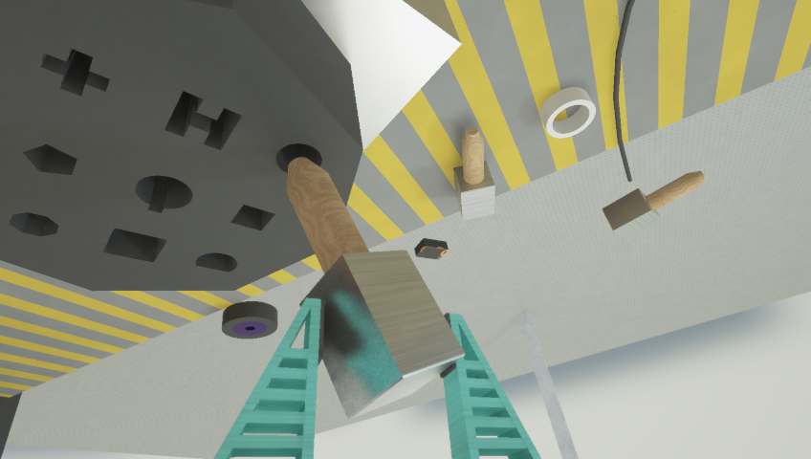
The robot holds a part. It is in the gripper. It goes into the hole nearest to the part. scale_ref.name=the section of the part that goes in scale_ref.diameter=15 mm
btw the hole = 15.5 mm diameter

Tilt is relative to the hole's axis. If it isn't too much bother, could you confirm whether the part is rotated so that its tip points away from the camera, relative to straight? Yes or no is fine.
No
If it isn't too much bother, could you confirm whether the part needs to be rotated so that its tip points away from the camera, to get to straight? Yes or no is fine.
Yes
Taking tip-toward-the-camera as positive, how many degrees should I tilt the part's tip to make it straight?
-3 degrees
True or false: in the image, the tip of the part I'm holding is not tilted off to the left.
False
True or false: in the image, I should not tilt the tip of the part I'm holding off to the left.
True
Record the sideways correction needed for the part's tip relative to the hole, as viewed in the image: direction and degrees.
Right, 19°
